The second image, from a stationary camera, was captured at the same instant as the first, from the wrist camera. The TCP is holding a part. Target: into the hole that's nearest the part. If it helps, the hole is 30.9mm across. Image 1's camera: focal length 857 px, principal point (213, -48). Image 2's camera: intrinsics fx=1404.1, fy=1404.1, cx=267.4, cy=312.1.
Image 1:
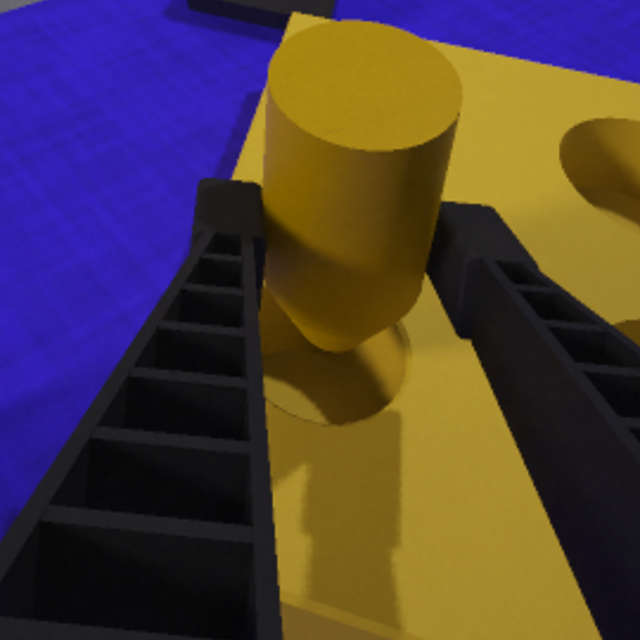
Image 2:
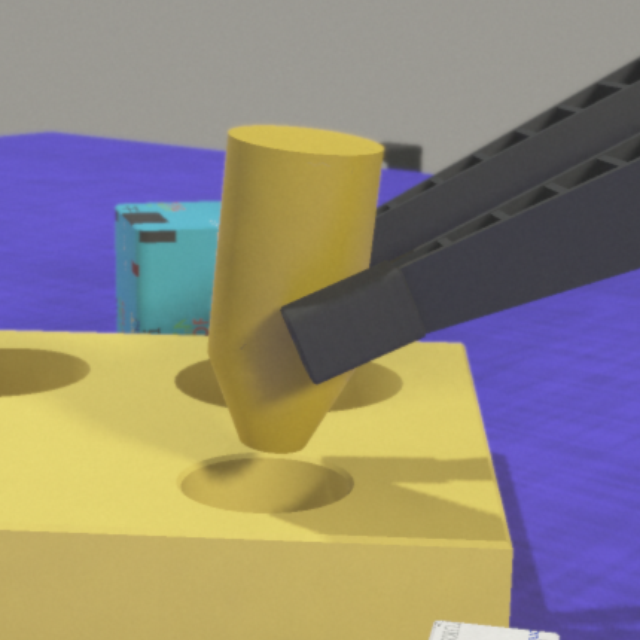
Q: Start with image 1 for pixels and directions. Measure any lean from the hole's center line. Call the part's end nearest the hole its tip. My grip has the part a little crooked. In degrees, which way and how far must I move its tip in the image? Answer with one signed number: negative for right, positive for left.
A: 3°
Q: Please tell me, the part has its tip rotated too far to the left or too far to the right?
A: Too far to the right.
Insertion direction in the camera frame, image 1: [-0.08, 0.88, 0.48]
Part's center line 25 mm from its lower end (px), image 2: (287, 310)
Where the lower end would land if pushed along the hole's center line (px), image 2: (272, 479)
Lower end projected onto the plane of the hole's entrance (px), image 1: (327, 346)
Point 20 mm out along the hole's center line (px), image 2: (266, 375)
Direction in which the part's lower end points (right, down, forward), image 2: [-0.10, 0.95, 0.28]
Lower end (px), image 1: (332, 319)
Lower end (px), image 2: (272, 440)
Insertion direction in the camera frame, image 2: [-0.01, 0.97, 0.23]
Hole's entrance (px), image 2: (265, 481)
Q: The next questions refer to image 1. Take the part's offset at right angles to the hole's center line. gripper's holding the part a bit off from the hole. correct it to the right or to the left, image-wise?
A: to the left
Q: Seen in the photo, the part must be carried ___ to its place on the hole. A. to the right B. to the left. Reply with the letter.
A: B
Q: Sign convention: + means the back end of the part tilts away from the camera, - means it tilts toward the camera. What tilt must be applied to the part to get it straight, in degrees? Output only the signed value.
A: +6
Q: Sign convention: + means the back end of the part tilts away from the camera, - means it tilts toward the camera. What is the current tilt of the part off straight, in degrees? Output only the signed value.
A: -6
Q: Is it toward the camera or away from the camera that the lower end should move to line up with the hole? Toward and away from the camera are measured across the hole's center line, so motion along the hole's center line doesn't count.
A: Away
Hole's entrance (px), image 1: (321, 339)
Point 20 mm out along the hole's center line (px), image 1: (337, 261)
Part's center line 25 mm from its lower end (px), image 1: (345, 224)
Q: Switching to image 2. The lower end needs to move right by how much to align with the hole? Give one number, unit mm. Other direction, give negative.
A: -1
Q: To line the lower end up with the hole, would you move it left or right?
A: Left
